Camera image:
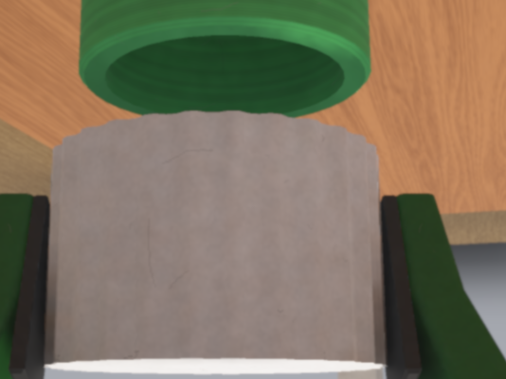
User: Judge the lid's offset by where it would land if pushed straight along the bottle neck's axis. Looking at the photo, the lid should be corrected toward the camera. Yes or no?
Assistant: Yes

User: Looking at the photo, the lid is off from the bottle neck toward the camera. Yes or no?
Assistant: No

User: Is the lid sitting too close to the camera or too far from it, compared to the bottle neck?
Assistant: Too far

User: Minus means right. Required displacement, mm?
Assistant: -1.5 mm

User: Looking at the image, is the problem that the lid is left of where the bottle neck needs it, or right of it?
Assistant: It's left of it.

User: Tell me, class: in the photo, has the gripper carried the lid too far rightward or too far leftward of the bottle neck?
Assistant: It has carried it too far leftward.
